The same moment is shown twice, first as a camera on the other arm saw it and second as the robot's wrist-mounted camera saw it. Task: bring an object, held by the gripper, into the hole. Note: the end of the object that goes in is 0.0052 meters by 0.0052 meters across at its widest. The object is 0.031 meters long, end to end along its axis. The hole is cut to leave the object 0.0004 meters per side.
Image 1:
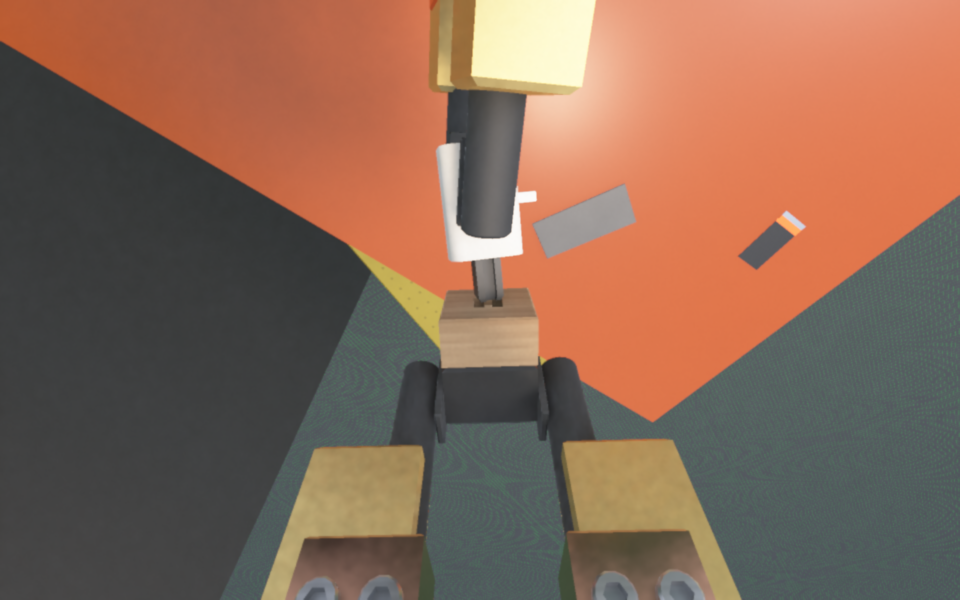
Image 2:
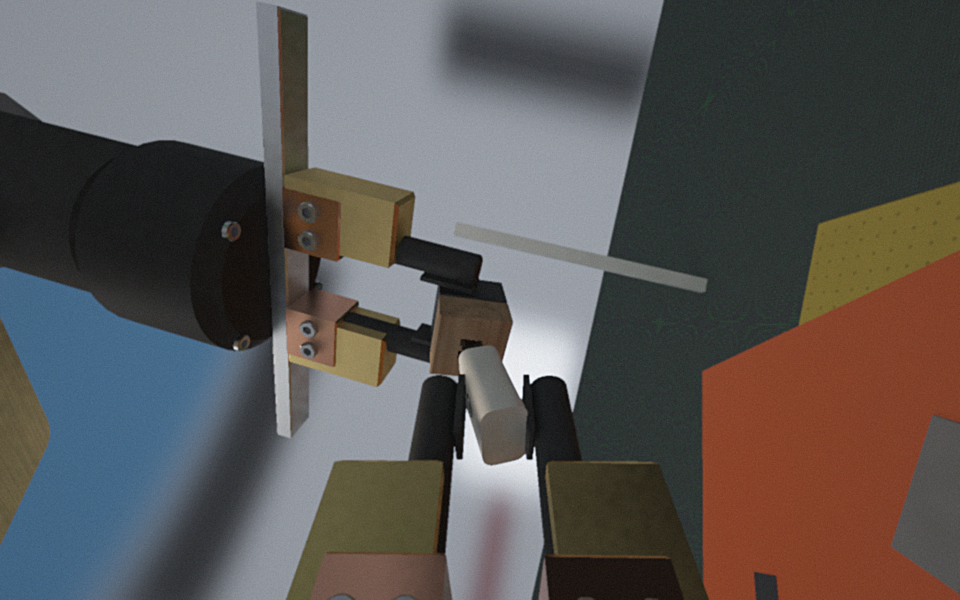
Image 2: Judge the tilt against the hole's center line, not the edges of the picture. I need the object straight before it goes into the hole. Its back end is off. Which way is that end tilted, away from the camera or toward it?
Toward the camera.
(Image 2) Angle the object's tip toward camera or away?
toward
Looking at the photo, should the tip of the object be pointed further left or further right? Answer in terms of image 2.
It should be pointed further right.
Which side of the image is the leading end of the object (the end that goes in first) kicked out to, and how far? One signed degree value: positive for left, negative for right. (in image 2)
9°
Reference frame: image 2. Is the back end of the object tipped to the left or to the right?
right
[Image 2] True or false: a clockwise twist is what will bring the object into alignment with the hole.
True
